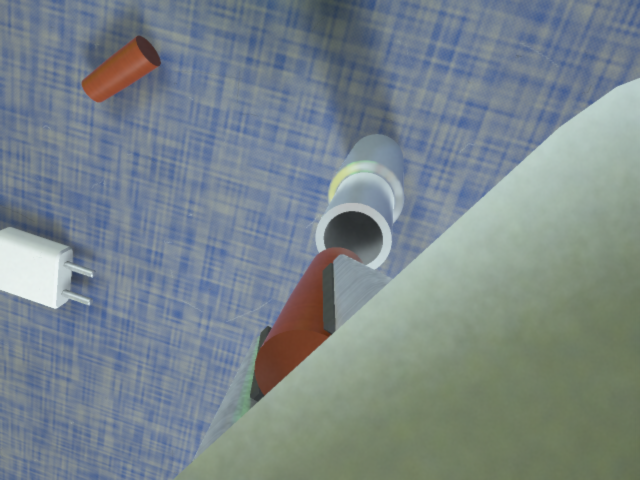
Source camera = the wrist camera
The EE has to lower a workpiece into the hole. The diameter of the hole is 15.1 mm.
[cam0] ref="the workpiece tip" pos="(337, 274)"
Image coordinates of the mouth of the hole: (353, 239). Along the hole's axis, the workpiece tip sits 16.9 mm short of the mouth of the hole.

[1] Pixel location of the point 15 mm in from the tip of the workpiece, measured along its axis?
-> (327, 306)
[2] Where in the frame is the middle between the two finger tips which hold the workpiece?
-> (318, 314)
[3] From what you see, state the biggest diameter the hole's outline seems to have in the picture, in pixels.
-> 60
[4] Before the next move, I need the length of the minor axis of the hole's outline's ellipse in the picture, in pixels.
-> 56
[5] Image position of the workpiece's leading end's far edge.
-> (330, 298)
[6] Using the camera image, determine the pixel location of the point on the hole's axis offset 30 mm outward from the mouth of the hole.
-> (337, 292)
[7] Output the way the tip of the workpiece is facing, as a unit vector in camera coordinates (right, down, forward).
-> [0.17, -0.33, 0.93]
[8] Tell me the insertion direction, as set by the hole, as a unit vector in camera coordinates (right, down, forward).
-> [0.17, -0.33, 0.93]
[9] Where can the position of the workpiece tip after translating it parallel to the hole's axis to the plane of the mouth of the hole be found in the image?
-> (346, 247)
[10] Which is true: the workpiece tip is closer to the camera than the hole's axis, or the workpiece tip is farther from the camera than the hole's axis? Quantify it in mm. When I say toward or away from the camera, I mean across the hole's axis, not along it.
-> 2.4 mm farther
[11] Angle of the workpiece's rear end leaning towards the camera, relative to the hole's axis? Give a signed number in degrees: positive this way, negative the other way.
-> 0
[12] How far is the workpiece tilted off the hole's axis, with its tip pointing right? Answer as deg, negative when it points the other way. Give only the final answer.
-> 0
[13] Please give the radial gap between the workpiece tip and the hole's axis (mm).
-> 2.7
